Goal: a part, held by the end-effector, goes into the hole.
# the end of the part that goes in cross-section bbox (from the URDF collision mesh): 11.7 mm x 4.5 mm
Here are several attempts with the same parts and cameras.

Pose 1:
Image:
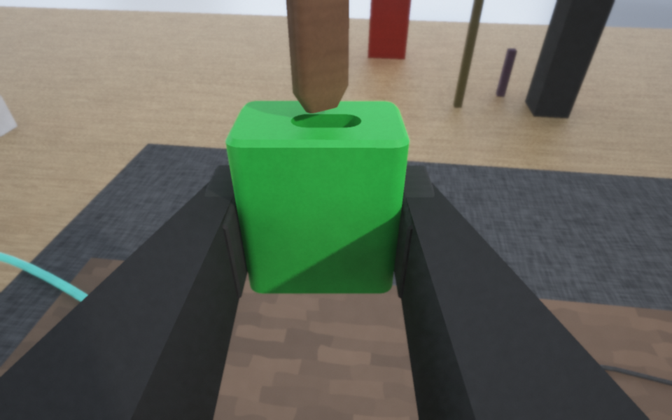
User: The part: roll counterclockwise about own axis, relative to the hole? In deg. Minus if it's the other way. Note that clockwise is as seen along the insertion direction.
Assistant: 31.8
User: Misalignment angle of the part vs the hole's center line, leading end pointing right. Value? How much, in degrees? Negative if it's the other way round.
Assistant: 0.8
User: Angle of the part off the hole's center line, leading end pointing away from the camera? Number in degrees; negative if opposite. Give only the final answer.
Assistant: 0.6
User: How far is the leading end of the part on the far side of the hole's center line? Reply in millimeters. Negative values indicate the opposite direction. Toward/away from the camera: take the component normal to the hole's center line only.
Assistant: 1.3
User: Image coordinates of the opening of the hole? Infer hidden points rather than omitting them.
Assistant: (326, 120)
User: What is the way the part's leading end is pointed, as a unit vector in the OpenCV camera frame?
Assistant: [0.01, 0.81, 0.59]

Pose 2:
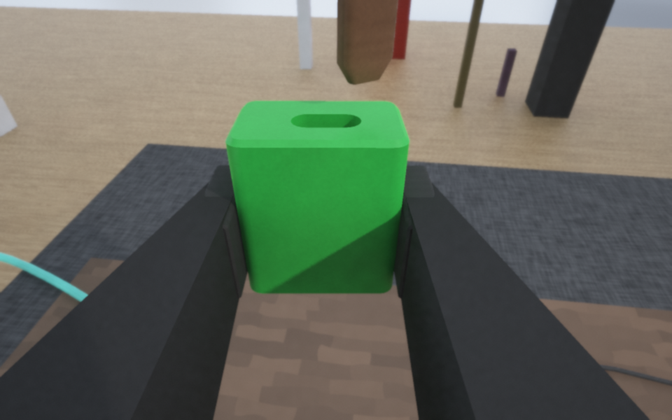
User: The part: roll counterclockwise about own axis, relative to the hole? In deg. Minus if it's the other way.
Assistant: 27.9
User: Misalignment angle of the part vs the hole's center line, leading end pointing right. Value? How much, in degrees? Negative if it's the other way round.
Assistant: -0.4
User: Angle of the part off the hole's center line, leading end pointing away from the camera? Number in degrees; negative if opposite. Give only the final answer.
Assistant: 4.6
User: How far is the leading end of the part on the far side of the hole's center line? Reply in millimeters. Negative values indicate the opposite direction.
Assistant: 4.5
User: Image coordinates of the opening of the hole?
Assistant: (326, 120)
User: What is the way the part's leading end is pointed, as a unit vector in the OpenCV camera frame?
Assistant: [-0.01, 0.77, 0.64]

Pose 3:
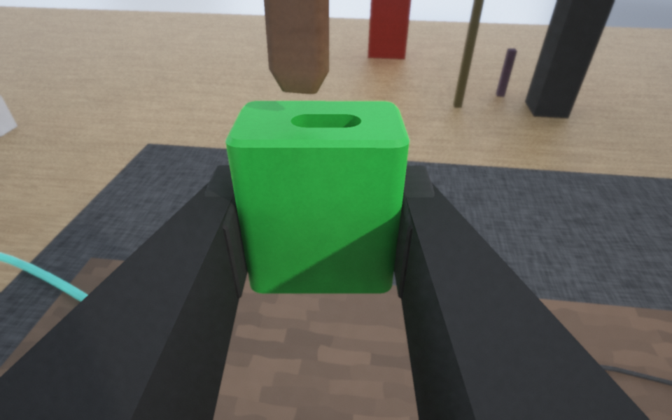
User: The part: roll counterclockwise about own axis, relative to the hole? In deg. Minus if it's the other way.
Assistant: -16.3
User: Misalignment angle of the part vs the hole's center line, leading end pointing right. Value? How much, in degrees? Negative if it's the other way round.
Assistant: -0.5
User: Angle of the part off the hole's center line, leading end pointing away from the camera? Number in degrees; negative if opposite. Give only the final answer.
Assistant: -4.8
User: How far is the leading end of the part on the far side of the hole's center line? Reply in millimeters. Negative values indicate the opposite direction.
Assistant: 0.8
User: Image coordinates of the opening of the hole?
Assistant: (326, 120)
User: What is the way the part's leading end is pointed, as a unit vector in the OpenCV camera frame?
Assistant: [-0.01, 0.86, 0.51]

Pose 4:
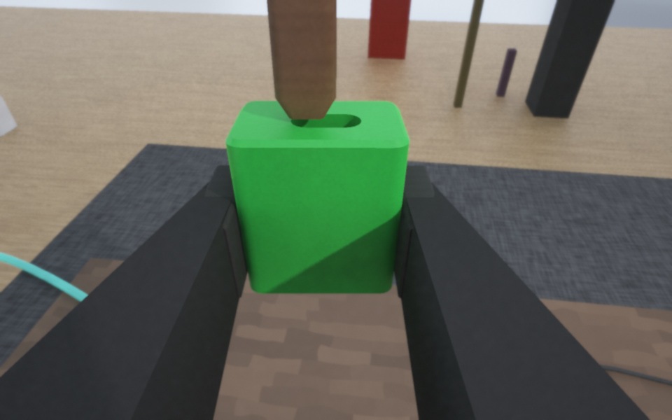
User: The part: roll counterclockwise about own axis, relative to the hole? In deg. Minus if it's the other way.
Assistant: 0.0
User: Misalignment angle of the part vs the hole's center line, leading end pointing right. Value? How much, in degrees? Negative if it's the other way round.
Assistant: 0.0
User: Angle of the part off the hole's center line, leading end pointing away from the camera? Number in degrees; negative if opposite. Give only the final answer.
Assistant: 0.0
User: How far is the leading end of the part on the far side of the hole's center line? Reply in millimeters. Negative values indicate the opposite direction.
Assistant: -0.2
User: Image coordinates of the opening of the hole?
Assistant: (326, 120)
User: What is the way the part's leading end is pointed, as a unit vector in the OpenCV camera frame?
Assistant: [0.00, 0.82, 0.58]

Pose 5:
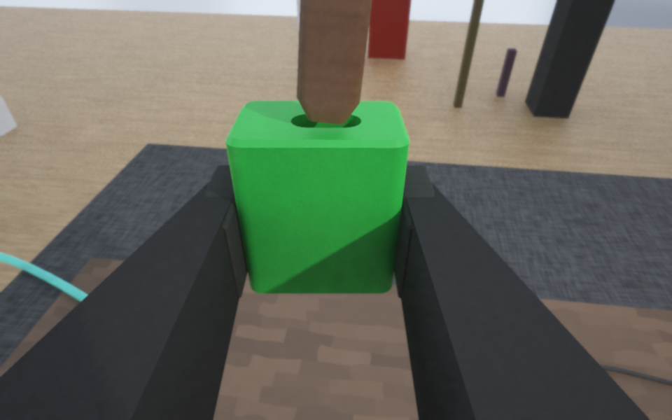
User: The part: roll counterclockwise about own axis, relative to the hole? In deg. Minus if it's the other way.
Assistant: -4.7
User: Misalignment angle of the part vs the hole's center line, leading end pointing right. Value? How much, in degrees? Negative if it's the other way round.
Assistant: -5.0
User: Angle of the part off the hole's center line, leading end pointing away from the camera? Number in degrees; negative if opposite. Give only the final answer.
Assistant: -5.1
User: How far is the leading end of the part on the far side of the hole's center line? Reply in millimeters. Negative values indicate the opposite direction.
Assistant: -3.7
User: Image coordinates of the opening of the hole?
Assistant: (326, 120)
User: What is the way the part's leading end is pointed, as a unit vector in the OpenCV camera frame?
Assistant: [-0.09, 0.86, 0.50]

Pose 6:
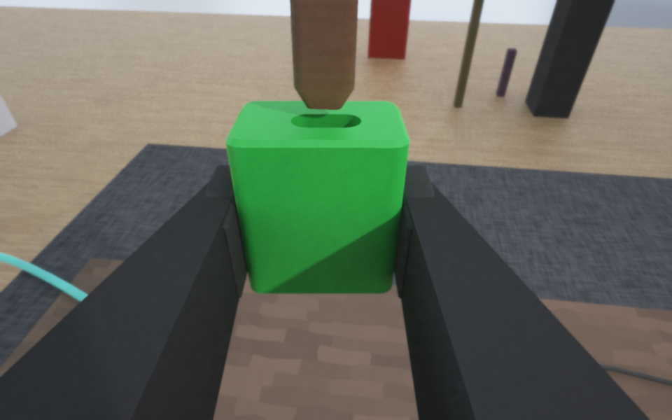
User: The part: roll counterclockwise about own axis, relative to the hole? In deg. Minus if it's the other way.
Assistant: -2.6
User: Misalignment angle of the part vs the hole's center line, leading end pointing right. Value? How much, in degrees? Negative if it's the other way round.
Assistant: -0.7
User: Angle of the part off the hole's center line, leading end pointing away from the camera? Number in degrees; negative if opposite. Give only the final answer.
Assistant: 0.8
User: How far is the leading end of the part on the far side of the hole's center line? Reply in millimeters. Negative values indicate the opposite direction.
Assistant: 1.5
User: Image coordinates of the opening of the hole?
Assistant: (326, 120)
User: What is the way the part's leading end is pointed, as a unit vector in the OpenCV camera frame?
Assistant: [-0.02, 0.81, 0.59]

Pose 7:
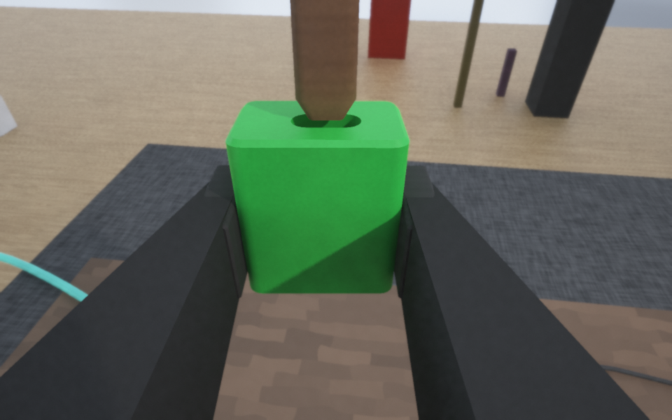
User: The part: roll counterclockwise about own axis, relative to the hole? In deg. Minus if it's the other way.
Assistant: 0.0
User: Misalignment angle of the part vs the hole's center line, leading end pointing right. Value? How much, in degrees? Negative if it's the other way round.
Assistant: 0.0
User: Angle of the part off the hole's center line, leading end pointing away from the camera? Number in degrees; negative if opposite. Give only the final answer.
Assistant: 0.0
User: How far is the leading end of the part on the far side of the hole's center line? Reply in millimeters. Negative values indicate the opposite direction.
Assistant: 0.0
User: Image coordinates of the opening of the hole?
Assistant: (326, 120)
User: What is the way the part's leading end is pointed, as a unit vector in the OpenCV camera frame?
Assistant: [0.00, 0.82, 0.58]

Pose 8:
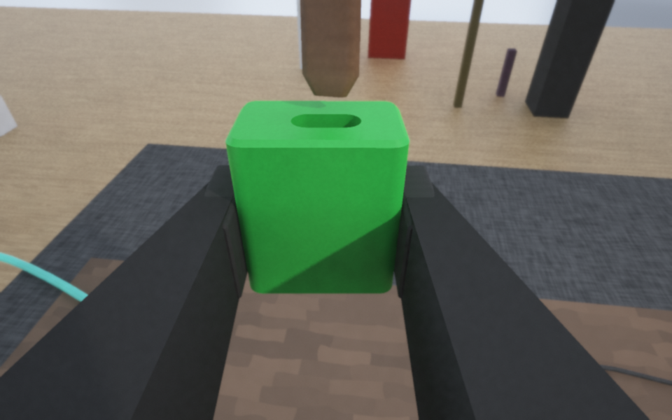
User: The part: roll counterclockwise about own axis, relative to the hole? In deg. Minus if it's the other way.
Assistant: -18.7
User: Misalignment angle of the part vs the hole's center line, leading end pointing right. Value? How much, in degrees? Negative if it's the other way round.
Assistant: -0.4
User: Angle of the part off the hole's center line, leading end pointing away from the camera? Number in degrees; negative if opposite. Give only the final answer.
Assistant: -8.8
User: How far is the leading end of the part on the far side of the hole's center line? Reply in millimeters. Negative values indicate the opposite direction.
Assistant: 4.6
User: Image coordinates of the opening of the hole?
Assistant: (326, 120)
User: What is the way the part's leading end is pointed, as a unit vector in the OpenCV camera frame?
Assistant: [-0.01, 0.89, 0.45]
